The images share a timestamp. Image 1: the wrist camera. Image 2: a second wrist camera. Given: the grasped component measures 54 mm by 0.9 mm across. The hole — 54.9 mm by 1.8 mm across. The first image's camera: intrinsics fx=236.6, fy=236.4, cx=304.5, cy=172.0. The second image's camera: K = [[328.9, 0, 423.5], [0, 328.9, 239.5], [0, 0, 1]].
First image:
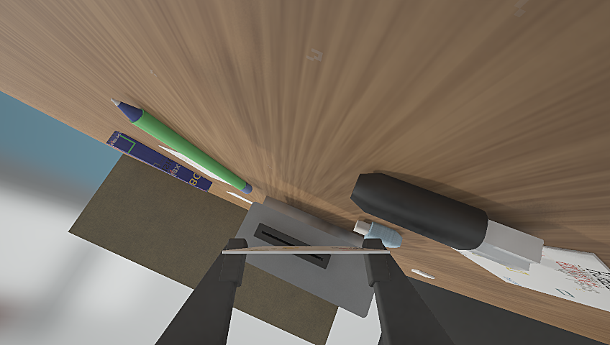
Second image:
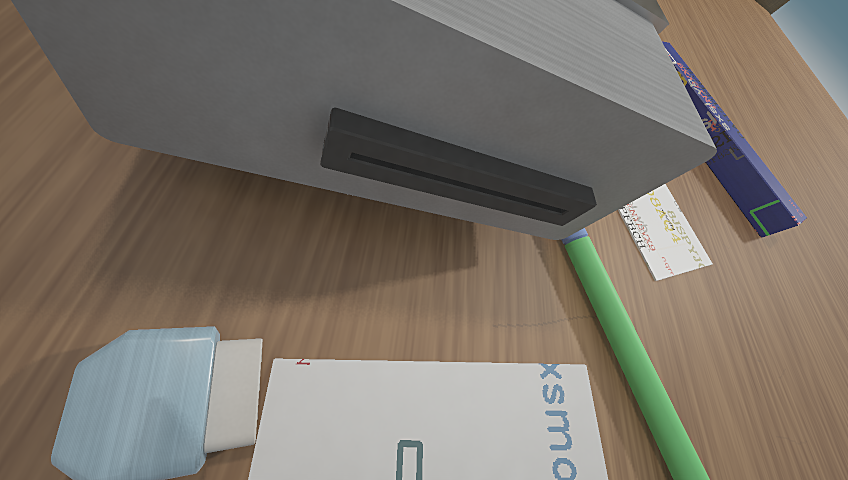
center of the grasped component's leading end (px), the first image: (303, 246)
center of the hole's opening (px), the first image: (291, 245)
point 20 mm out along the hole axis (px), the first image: (290, 245)
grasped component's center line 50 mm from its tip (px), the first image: (304, 248)
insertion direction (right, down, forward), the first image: [0.00, 0.29, 0.96]
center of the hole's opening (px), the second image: (471, 188)
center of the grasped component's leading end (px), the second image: (429, 361)
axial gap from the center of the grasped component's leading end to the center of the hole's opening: 36.9 mm
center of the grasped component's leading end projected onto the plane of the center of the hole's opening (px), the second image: (427, 186)
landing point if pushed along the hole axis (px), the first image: (304, 246)
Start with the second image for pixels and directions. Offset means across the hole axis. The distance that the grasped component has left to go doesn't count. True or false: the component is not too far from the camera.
True
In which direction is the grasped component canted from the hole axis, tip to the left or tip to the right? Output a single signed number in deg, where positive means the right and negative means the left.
1.2
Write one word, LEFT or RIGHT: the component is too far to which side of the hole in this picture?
LEFT
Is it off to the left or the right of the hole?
left
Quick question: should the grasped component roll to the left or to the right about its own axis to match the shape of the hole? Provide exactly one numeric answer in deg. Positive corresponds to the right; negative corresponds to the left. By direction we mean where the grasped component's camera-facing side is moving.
23.5
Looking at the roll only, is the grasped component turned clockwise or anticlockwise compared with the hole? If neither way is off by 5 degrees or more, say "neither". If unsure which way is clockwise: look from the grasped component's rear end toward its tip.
anticlockwise
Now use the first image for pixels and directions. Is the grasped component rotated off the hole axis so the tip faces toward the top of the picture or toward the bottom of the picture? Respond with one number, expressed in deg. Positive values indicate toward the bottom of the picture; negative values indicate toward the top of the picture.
-0.5
